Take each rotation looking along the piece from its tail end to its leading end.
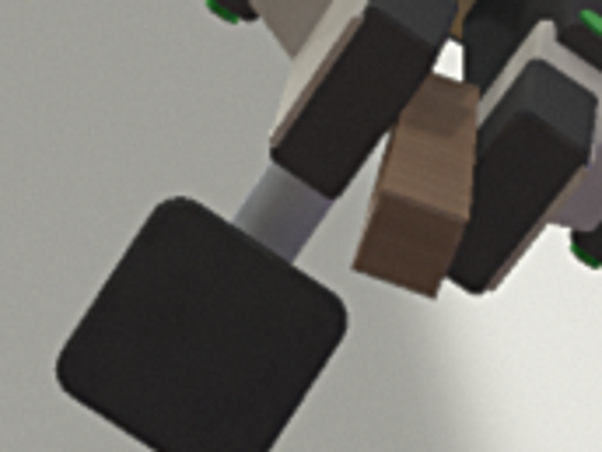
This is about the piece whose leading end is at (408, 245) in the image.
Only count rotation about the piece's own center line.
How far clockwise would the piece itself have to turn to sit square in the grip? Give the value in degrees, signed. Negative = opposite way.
-14.3
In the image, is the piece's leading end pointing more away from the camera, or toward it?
Toward
